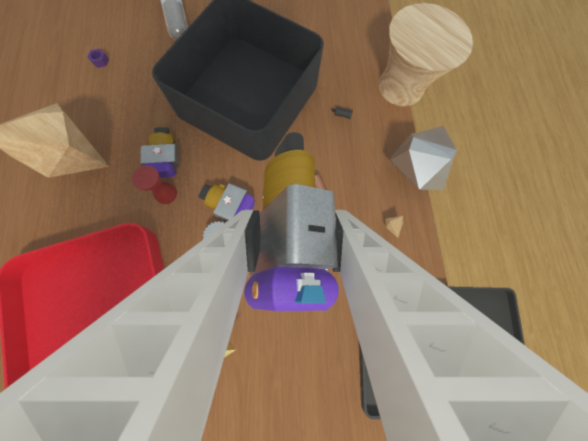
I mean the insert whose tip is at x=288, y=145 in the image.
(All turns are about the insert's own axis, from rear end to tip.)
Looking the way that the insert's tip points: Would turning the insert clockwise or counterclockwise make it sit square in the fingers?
Counterclockwise
